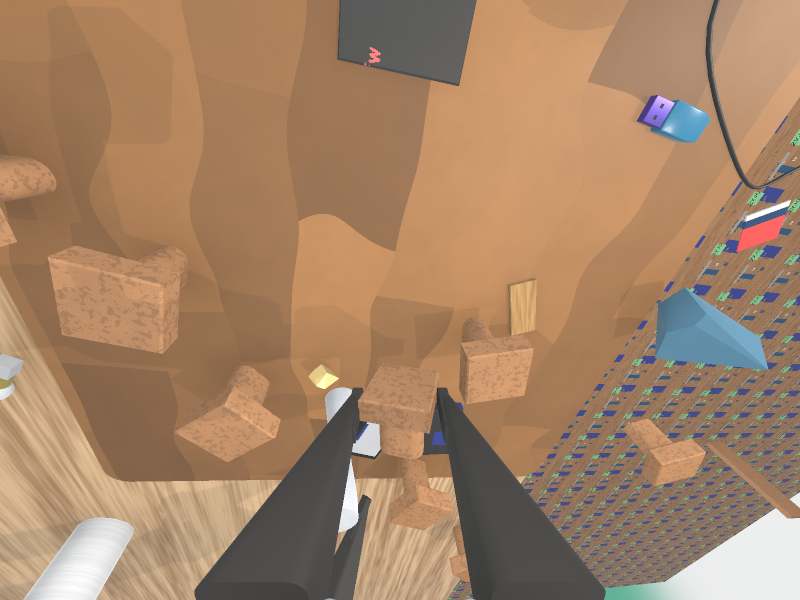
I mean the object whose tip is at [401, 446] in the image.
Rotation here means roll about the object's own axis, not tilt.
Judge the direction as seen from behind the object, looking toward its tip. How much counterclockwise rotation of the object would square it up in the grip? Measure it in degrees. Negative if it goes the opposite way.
14.2
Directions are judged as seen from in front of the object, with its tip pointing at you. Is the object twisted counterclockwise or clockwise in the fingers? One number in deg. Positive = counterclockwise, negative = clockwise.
14.2
